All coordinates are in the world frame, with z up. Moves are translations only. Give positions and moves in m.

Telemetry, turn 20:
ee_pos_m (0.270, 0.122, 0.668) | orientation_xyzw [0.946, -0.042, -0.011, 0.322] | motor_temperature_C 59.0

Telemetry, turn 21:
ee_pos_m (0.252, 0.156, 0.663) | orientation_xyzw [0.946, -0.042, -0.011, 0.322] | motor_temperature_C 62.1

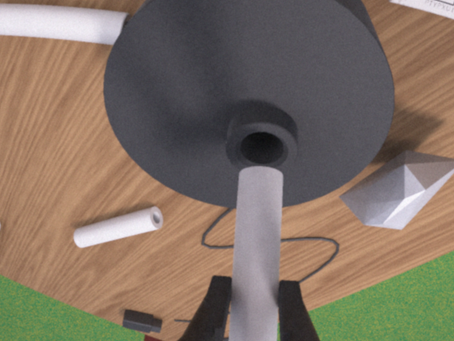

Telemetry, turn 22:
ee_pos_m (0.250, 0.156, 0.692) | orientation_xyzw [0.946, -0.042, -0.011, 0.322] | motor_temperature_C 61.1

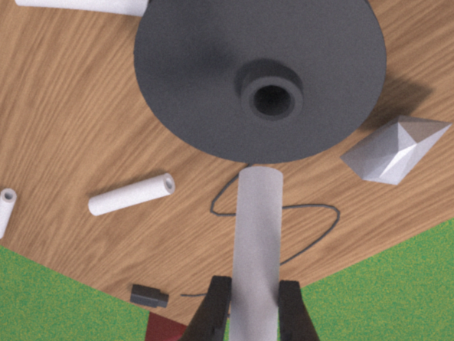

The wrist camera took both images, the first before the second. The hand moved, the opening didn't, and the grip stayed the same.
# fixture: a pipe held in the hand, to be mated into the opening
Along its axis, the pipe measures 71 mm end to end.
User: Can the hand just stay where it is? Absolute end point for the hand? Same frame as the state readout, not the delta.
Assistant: (0.250, 0.156, 0.692)

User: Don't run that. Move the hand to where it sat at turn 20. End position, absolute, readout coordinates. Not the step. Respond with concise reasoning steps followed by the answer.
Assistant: Now at (0.250, 0.156, 0.692)
Move by (0.020, -0.034, -0.024)
x: 0.250 + 0.020 = 0.270
y: 0.156 - 0.034 = 0.122
z: 0.692 - 0.024 = 0.668
Final answer: (0.270, 0.122, 0.668)
